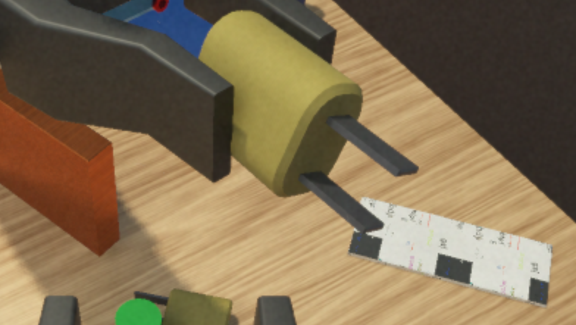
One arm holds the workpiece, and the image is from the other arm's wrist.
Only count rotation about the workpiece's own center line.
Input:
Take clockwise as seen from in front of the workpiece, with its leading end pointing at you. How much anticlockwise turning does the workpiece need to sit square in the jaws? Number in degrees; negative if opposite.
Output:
25

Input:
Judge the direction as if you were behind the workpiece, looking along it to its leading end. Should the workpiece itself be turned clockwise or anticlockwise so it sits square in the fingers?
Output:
Clockwise
